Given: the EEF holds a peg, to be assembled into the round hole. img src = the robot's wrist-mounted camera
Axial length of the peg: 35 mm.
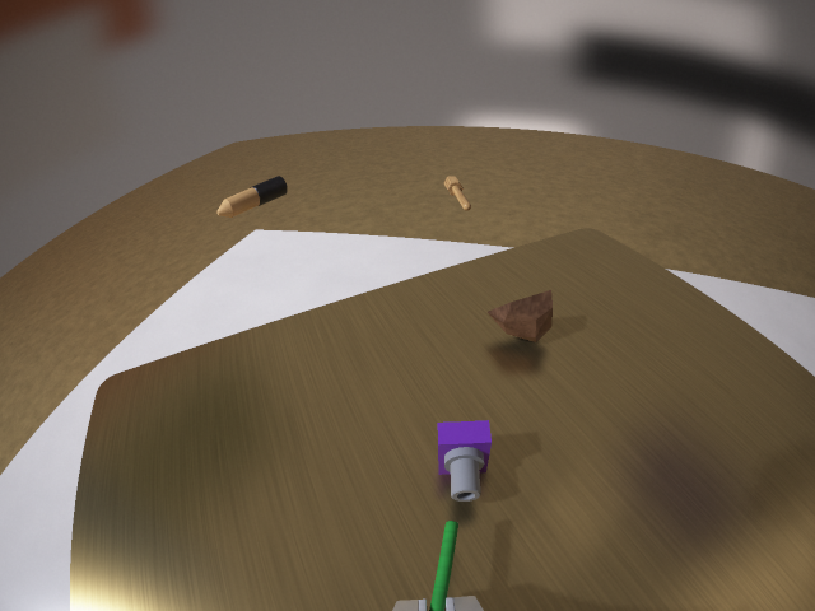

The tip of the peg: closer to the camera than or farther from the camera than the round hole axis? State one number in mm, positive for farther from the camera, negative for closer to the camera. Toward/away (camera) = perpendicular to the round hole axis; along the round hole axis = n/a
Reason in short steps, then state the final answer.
Tip at (452, 522), round hole at (466, 496)
Gap along the axis ≈ 11.4 mm
Pushed straight in, it lands at (451, 490)
Its miss has a component of 6.7 px closer to the camera
Scale that way ≈ 1.27 px/mm
Offset = 6.7 / 1.27 = 5.3 mm
Answer: -5.3
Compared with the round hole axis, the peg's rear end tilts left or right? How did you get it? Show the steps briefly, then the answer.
Tip at (452, 522)
20 mm back along its center line: (441, 583)
If it were straight, that would be at (453, 584)
The difference has a component of 11.5 px left
At about 3.6 px/mm, that's 11.5 / 3.6 = 3.2 mm
Its rear end leans asin(3.2 / 20) = 9° that way, so its tip points right
Answer: Left
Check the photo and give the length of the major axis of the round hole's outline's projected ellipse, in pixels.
16
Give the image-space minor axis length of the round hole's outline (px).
7
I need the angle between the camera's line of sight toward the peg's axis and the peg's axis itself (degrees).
69
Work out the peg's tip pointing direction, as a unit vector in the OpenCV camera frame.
[0.20, -0.58, 0.79]
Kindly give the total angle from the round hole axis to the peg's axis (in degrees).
9
